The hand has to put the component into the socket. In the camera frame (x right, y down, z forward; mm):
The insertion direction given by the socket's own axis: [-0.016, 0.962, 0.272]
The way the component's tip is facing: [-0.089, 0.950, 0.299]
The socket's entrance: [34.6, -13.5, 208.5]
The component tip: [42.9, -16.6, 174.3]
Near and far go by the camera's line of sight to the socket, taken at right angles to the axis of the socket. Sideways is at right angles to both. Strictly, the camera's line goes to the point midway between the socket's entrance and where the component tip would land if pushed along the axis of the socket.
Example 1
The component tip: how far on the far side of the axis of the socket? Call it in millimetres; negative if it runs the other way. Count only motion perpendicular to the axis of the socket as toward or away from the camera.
-29.7

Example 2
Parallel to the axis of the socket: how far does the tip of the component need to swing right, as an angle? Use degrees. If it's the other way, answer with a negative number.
4

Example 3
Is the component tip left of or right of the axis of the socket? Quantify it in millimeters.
Right, 14.5 mm

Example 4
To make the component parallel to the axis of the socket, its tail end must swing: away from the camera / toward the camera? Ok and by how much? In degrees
Away, 1°
